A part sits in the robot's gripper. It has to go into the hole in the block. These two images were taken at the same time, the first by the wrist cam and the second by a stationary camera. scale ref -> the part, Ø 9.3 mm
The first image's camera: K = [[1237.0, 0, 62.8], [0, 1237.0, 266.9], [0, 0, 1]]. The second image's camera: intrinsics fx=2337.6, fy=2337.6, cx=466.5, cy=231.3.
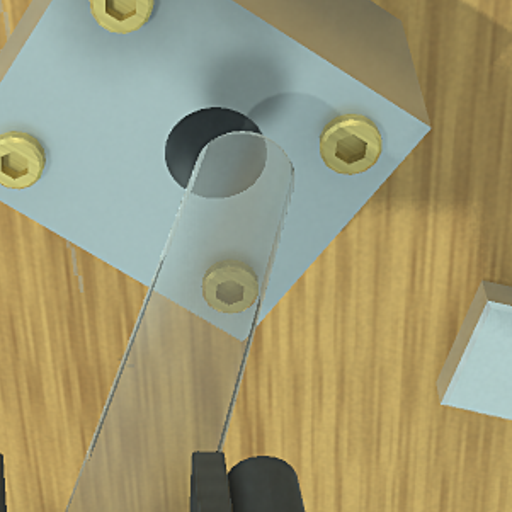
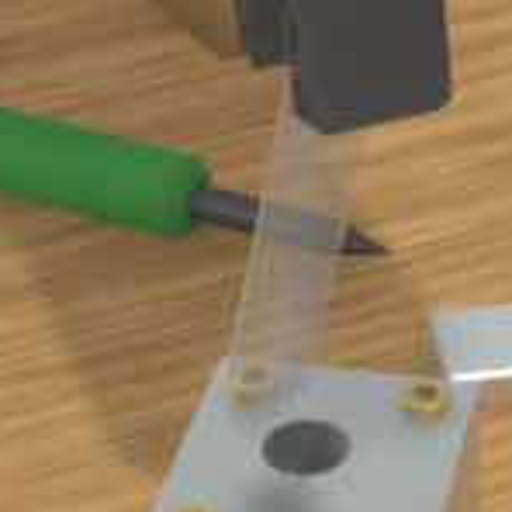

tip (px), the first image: (247, 168)
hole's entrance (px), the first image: (215, 153)
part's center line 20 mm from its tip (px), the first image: (200, 312)
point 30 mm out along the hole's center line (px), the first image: (206, 323)
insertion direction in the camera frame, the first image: [0.13, -0.53, 0.84]
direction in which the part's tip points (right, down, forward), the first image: [0.29, -0.64, 0.71]
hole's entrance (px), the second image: (306, 447)
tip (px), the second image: (268, 375)
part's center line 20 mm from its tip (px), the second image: (297, 239)
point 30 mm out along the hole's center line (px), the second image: (294, 224)
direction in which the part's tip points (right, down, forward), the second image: [-0.21, 0.76, 0.61]
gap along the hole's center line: 8.9 mm
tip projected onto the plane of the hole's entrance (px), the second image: (272, 438)
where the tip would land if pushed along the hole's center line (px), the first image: (247, 127)
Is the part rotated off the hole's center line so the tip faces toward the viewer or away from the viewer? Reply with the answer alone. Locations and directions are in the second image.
away
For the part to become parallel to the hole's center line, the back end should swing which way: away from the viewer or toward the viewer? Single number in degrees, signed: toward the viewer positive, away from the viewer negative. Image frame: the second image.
-7
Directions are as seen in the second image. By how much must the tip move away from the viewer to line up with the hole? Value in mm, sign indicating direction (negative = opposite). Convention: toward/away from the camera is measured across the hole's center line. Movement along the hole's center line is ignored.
-2.0
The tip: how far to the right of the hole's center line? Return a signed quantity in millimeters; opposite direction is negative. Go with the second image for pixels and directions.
-3.8
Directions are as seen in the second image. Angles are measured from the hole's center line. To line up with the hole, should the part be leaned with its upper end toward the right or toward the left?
Its upper end should be leaned toward the left.
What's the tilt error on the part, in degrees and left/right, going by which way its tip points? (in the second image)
12° left
